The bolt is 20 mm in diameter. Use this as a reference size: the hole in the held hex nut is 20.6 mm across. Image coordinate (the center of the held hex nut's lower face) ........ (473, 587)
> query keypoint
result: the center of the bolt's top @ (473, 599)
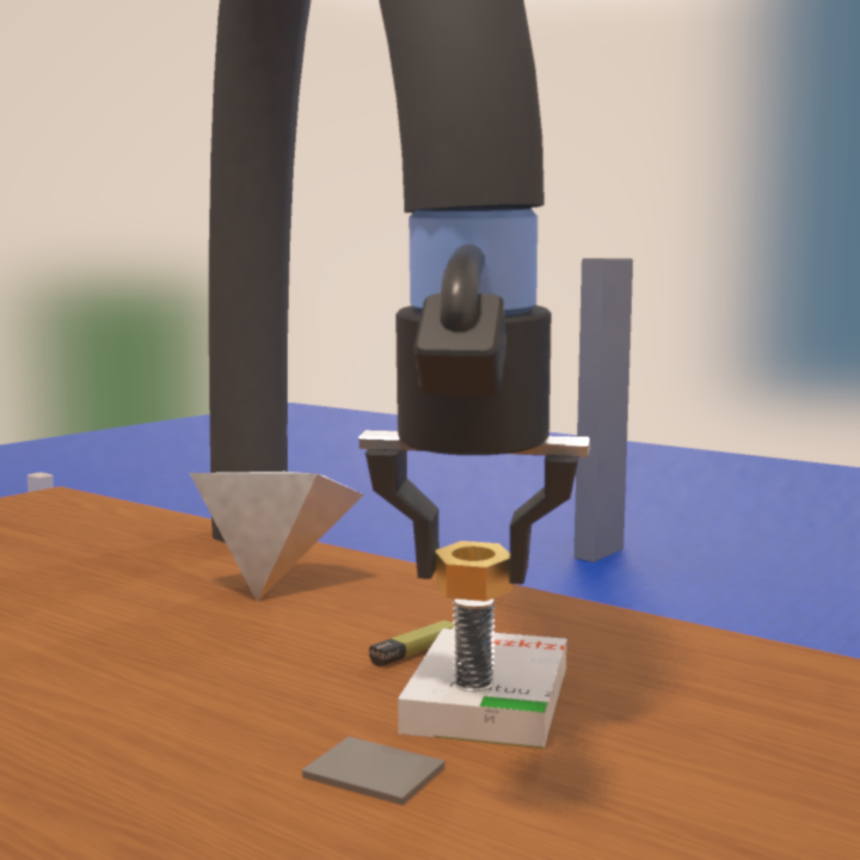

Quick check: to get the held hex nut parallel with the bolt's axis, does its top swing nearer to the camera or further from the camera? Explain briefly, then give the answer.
If it were straight, the held hex nut would be seen about 73° from end-on
It's seen about 68° from end-on
Its top leans 73 - 68 = 5° nearer to the camera, so its leading end points further from the camera
Answer: further
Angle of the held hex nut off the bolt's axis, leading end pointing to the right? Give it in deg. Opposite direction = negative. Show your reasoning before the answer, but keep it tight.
Leading end at (473, 587)
10 mm back along its center line: (473, 567)
If it were straight, that would be at (473, 567)
The difference has a component of 0.2 px to the left
At about 2.14 px/mm, that's 0.2 / 2.14 = 0.1 mm
Its top leans asin(0.1 / 10) = 1° that way, so its leading end points to the right
Answer: 1
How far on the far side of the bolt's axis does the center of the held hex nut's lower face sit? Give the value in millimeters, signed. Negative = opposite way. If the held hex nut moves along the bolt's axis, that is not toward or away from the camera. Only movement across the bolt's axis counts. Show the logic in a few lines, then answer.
Leading end at (473, 587), bolt at (473, 599)
Gap along the axis ≈ 7.1 mm
Pushed straight on, it lands at (473, 602)
Its miss has a component of 2.6 px nearer to the camera
Scale that way ≈ 0.66 px/mm
Offset = 2.6 / 0.66 = 3.9 mm
Answer: -3.9
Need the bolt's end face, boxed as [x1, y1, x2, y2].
[454, 593, 493, 605]
